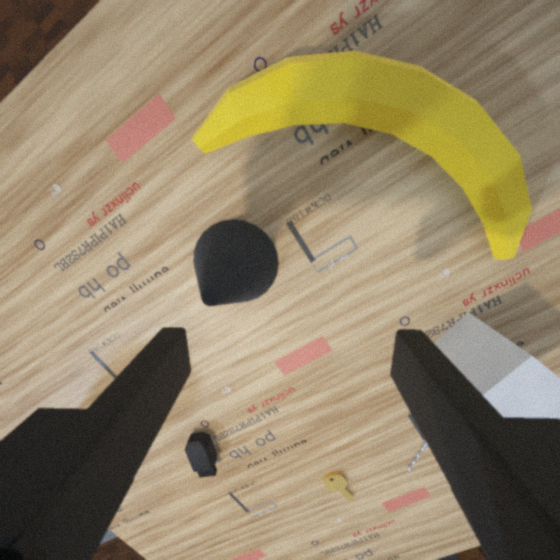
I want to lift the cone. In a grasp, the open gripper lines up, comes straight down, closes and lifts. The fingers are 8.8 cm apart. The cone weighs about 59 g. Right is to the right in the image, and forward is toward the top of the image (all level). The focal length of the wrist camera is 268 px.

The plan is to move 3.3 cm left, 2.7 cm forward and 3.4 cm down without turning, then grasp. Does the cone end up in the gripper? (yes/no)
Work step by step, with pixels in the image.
Open fingertips: (145, 268) and (311, 268)
Their height above the table: 4.1 cm
Way in: clear.
The fingers overlap it by 2.1 cm from their tips.
Width at the pads: 2.5 cm
Once gripped, the pads press on it about 20° from head-on.
Weight: about 59 g
Center of mass: (230, 270), 0.4 cm horizontally from the middle of where it's gripped
The pads can hold that.
Answer: yes

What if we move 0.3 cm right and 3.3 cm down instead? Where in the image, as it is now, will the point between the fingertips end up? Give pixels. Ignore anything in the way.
(295, 317)

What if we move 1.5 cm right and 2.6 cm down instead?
(318, 324)

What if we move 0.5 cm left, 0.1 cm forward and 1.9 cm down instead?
(279, 329)
